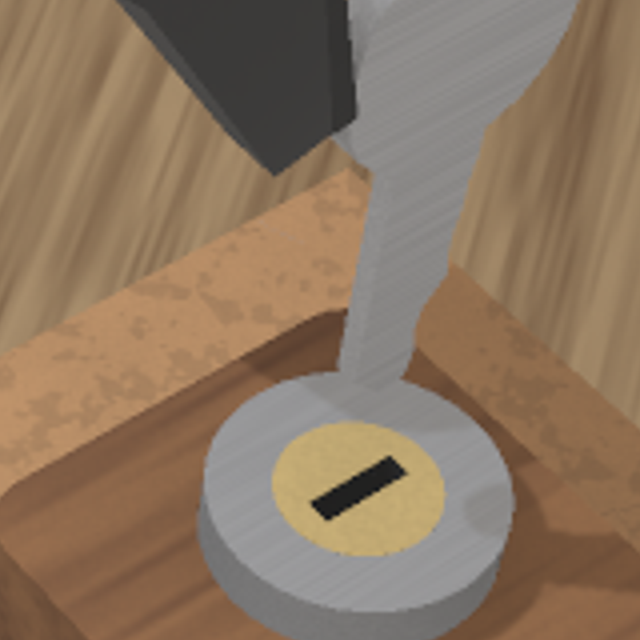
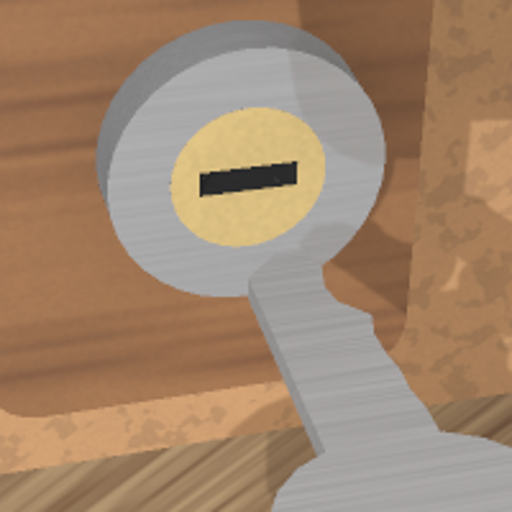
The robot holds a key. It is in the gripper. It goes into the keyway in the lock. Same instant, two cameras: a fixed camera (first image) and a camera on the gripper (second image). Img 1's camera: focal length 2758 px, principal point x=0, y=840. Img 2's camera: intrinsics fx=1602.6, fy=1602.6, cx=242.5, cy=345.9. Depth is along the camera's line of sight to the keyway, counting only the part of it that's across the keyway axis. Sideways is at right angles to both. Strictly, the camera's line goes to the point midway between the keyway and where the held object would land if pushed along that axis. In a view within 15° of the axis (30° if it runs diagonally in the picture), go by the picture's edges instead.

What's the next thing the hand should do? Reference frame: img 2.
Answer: It's lined up and straight, so push it straight in.
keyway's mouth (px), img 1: x=358, y=488
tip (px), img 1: x=382, y=376
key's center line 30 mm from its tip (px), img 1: x=441, y=95
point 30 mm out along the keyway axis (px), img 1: x=413, y=236
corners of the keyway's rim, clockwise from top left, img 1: x=307, y=503, x=389, y=455, x=409, y=473, x=326, y=522
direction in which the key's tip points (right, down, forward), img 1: [-0.03, 0.54, 0.84]
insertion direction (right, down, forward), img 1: [-0.03, 0.54, 0.84]
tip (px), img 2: x=289, y=261
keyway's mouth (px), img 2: x=248, y=178
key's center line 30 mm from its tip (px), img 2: x=401, y=490
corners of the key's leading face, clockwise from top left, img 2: x=274, y=253, x=304, y=249, x=303, y=269, x=274, y=273
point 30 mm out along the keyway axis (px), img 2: x=344, y=372
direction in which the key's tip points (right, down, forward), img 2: [-0.25, -0.59, 0.77]
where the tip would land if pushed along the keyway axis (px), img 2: x=248, y=178
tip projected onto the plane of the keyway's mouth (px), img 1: x=357, y=488
